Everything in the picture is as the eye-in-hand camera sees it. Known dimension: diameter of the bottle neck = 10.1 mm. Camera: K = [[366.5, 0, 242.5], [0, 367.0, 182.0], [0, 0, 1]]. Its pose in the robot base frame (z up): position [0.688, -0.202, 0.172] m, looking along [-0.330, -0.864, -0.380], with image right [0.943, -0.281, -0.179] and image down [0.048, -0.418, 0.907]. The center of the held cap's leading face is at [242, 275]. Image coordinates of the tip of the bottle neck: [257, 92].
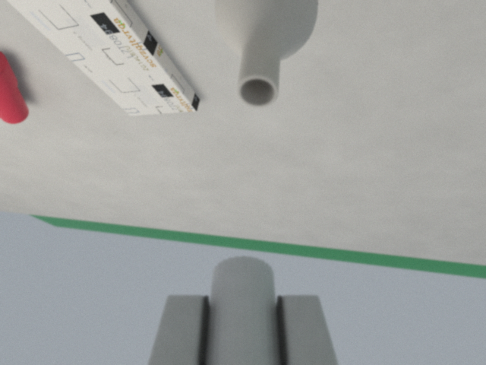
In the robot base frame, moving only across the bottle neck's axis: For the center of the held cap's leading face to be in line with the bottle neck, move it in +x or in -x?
+x
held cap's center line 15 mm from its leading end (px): [242, 329]
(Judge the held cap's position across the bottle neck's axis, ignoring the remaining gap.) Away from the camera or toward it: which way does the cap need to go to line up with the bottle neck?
toward
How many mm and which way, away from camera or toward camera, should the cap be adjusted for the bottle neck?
33.6 mm toward the camera.
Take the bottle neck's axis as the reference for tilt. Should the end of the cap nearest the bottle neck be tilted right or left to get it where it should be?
right
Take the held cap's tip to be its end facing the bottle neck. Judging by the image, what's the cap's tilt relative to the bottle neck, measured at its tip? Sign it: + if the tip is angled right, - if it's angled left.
-5°
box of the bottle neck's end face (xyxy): [236, 75, 278, 108]
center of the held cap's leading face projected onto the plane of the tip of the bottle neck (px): [252, 174]
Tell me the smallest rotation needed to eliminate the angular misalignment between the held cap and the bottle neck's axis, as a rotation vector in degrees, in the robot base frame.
[12, -9, 0]
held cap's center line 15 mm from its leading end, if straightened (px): [237, 334]
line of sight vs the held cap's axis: 55°
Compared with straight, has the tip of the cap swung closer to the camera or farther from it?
farther
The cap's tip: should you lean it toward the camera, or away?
toward
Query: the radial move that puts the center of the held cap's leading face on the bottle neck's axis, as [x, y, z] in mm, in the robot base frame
[8.5, 31.8, -7.0]
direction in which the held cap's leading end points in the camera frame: [0.00, -0.66, 0.75]
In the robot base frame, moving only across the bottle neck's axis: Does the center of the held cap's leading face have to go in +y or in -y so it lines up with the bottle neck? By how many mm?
31.8 mm +y
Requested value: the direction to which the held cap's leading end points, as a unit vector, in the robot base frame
[-0.28, -0.38, -0.88]
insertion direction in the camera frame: [0.09, -0.82, 0.57]
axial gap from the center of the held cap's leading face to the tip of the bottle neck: 32.8 mm
